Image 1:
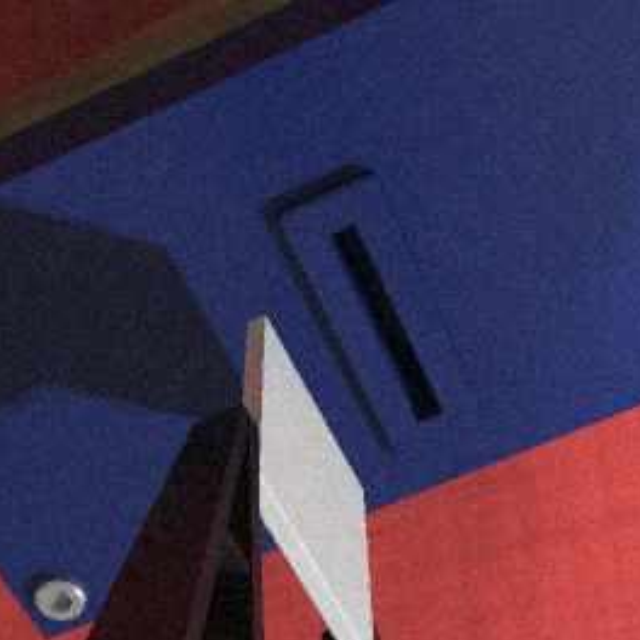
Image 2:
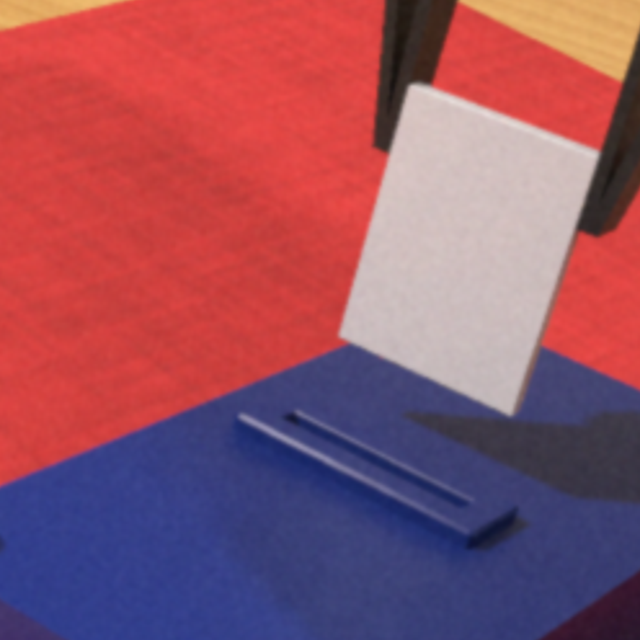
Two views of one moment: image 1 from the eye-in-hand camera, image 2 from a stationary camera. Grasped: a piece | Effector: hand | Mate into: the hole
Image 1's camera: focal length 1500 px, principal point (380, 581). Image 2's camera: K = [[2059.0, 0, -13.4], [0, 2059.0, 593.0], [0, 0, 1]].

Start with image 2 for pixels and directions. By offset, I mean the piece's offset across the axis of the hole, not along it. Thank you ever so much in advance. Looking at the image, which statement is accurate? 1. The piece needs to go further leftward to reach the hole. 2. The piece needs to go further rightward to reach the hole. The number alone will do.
1

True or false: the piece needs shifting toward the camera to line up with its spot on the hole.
True

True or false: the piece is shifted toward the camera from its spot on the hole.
False

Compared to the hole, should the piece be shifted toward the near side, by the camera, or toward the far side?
Toward the near side, 10.3 mm.
